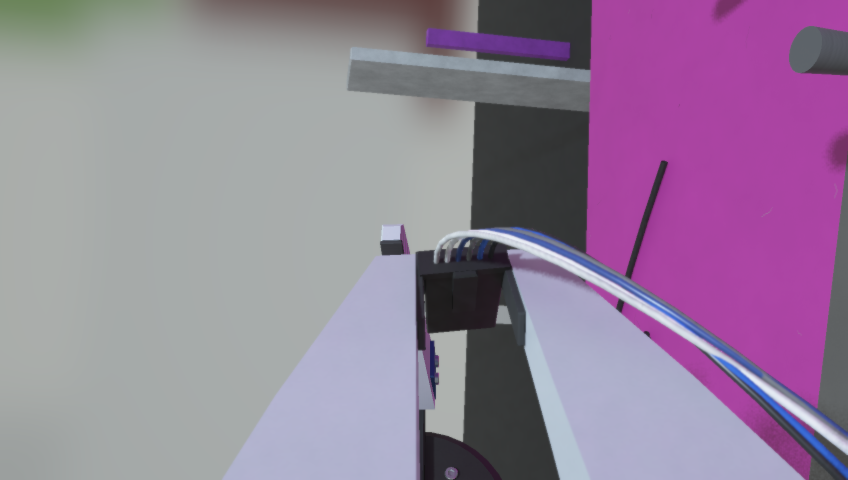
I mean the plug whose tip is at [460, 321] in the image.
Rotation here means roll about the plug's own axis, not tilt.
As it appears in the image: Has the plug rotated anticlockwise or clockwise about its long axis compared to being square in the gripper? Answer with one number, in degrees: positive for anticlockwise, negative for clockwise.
+3
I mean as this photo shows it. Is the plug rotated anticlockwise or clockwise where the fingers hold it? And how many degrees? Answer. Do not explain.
Anticlockwise, 3°
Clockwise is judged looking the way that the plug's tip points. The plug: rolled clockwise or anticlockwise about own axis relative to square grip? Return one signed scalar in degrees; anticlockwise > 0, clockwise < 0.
+3
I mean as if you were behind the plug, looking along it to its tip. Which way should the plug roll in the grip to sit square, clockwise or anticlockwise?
Clockwise
